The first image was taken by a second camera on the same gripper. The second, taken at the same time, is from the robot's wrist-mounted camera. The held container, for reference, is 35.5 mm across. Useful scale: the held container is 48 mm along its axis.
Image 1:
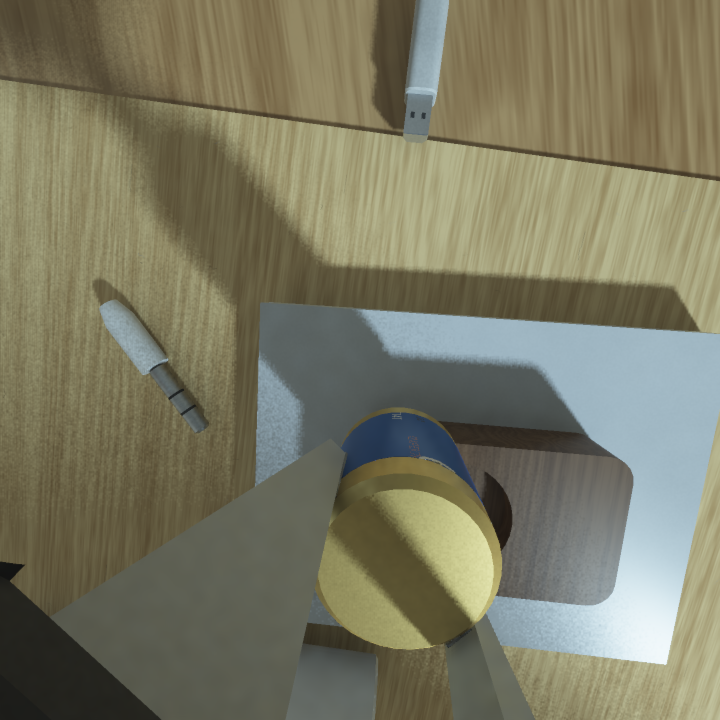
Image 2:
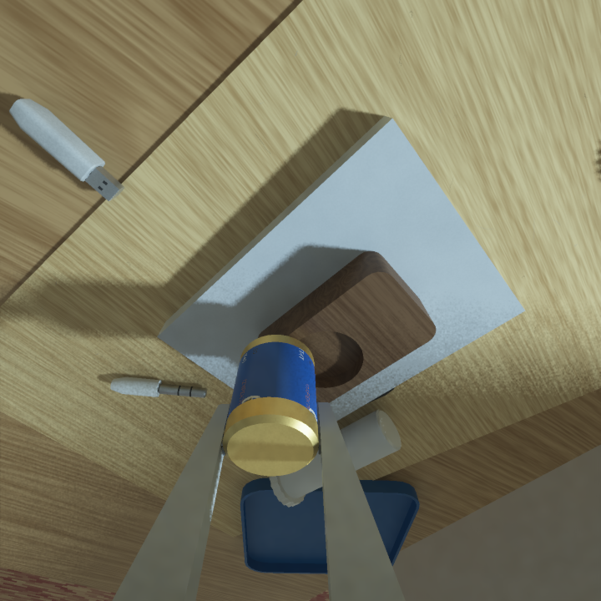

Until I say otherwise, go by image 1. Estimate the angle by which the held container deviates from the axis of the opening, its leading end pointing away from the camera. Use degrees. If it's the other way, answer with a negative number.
0.0
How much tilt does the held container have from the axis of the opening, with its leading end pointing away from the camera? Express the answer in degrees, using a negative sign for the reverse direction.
0.0
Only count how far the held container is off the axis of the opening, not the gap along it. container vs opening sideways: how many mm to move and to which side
12.3 mm, right
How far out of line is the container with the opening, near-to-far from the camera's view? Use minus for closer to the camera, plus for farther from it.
-20.1 mm
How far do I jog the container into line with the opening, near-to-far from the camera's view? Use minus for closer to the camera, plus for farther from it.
+20.1 mm
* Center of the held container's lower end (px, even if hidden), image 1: (398, 463)
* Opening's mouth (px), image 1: (450, 519)
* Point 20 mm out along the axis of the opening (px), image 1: (462, 562)
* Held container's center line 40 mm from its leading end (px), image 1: (402, 543)
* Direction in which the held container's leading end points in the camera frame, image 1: [0.07, -0.15, 0.99]
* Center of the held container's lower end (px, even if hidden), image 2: (277, 361)
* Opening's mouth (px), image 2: (325, 361)
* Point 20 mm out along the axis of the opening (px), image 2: (328, 392)
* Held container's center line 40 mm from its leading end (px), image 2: (272, 431)
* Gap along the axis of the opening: 0.2 mm
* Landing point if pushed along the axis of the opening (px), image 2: (277, 360)
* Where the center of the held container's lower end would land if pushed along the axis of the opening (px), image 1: (398, 463)
